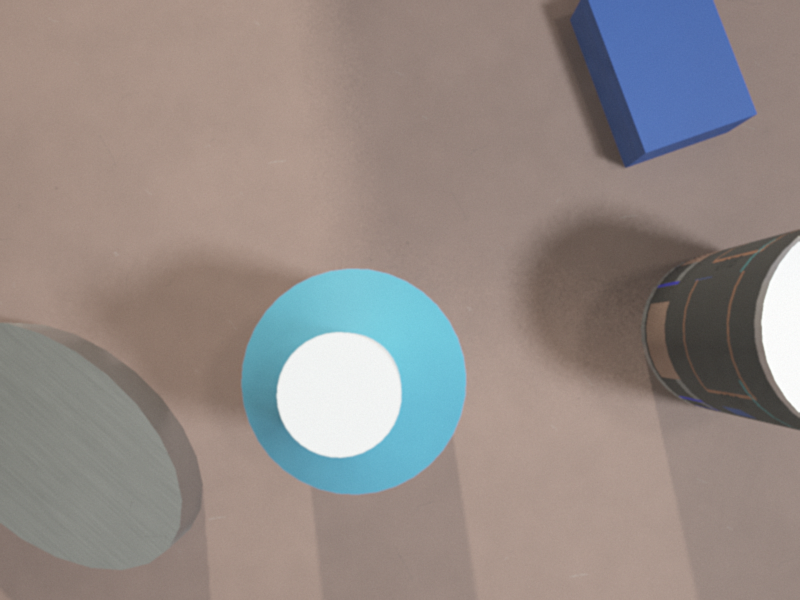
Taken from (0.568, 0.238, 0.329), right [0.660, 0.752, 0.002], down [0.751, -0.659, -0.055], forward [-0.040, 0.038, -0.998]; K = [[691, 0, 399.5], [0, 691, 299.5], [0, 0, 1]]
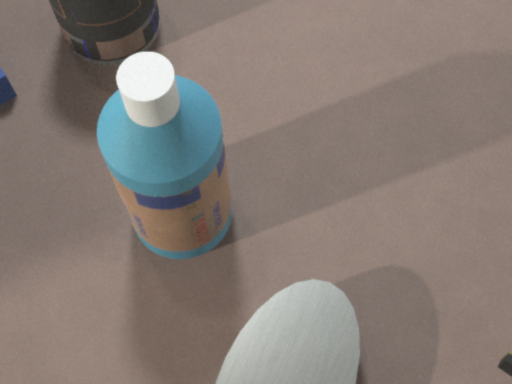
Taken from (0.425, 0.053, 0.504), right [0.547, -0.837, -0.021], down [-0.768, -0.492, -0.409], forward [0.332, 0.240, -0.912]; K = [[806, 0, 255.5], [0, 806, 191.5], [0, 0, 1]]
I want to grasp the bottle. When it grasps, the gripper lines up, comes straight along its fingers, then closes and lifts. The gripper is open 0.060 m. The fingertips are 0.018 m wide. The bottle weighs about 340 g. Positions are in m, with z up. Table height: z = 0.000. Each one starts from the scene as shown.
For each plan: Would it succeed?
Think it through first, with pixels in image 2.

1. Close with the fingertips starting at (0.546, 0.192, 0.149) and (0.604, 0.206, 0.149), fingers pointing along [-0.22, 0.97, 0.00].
Open fingertips: (169, 158) and (213, 61)
Their height above the table: 0.149 m
Way in: clear.
Between the pads: nothing. They close 0.004 m short of it.
Answer: No

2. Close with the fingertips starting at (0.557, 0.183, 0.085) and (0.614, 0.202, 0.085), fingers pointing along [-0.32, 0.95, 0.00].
Open fingertips: (207, 201) and (234, 112)
Their height above the table: 0.085 m
Way in: clear.
The fingers overlap it by 0.003 m from their tips.
They only catch its edge, so the first finger pushes it aside.
Answer: No
